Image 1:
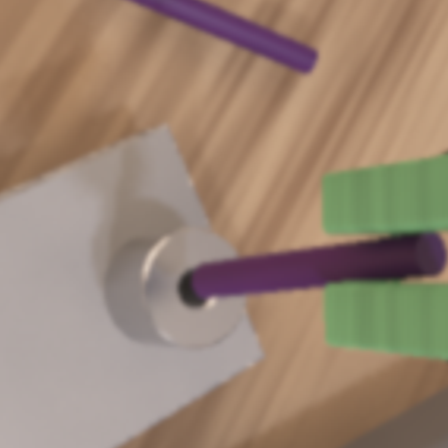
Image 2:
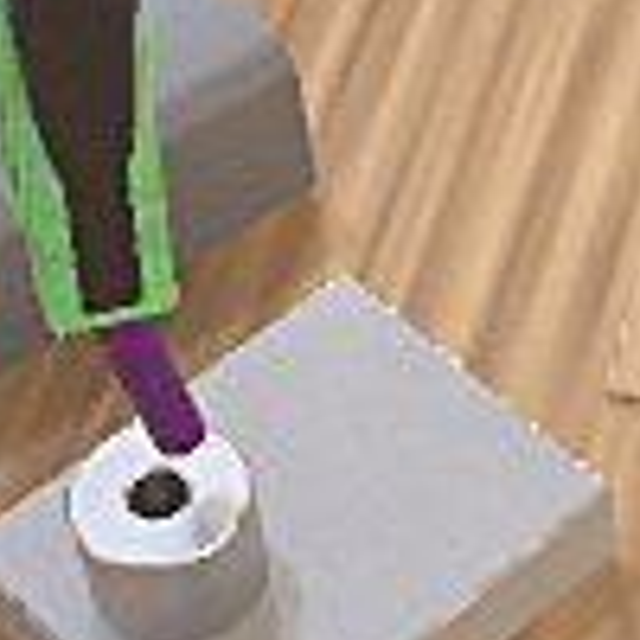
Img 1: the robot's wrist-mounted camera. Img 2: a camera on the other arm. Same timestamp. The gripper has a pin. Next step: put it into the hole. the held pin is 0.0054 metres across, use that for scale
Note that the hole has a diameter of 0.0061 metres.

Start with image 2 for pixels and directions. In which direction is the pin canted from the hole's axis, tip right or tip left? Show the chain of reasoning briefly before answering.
Tip at [179, 434]
10 mm back along its center line: [150, 378]
If it were straight, that would be at [163, 370]
The difference has a component of 14.6 px left
At about 10.76 px/mm, that's 14.6 / 10.76 = 1.4 mm
Its rear end leans asin(1.4 / 10) = 8° that way, so its tip points right
Answer: right

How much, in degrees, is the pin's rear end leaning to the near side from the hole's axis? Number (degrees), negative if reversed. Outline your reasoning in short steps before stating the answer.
Tip at [179, 434]
10 mm back along its center line: [150, 378]
If it were straight, that would be at [163, 370]
The difference has a component of 4.4 px to the near side
At about 8.13 px/mm, that's 4.4 / 8.13 = 0.5 mm
Its rear end leans asin(0.5 / 10) = 3° that way, so its tip points to the far side
Answer: +3

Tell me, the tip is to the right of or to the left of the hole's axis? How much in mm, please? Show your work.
Tip at [179, 434], hole at [158, 491]
Gap along the axis ≈ 9.2 mm
Pushed straight in, it lands at [193, 489]
Its miss has a component of 34.4 px right
Scale that way ≈ 10.2 px/mm
Offset = 34.4 / 10.2 = 3.4 mm
Answer: right, 3.4 mm
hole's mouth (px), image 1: [197, 288]
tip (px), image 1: [207, 280]
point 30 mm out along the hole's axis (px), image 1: [307, 284]
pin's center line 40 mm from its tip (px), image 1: [411, 256]
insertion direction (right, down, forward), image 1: [-0.53, 0.06, 0.85]
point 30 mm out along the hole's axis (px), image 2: [107, 299]
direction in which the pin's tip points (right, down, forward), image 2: [0.12, 0.56, 0.82]
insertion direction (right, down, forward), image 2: [0.01, 0.64, 0.77]
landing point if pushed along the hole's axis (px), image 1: [178, 281]

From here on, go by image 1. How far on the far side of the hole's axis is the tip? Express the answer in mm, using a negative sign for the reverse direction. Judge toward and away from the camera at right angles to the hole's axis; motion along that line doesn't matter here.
-3.3
